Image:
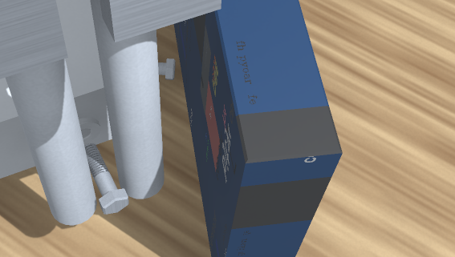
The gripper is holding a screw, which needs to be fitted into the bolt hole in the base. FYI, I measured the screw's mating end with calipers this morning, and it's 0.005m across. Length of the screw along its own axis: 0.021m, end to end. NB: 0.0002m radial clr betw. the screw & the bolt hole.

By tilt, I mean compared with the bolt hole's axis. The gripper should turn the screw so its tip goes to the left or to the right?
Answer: So the tip goes to the right.

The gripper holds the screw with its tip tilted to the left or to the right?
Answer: The tip is tilted to the left.

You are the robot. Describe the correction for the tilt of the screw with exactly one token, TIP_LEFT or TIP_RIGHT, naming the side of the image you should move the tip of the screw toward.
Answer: TIP_RIGHT
